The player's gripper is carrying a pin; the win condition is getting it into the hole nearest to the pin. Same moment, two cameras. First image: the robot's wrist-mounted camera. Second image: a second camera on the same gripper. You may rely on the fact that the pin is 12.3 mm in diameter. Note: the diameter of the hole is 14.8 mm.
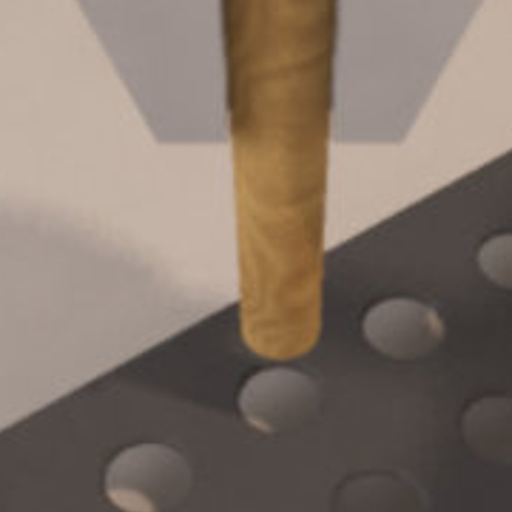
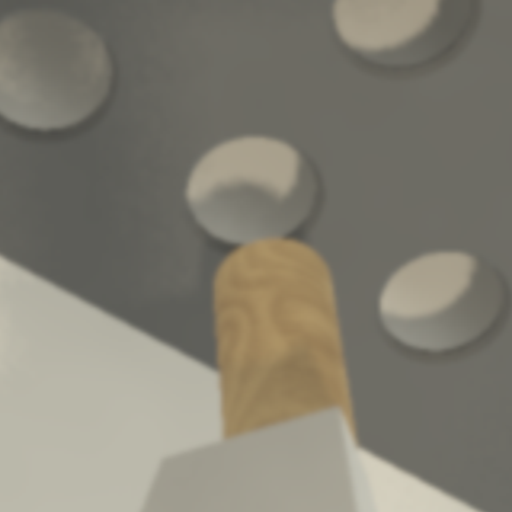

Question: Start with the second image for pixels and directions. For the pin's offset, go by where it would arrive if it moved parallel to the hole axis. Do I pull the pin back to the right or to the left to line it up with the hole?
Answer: left
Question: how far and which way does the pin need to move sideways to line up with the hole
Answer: 1.1 mm left
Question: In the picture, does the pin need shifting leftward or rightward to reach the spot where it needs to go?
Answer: It needs shifting leftward.
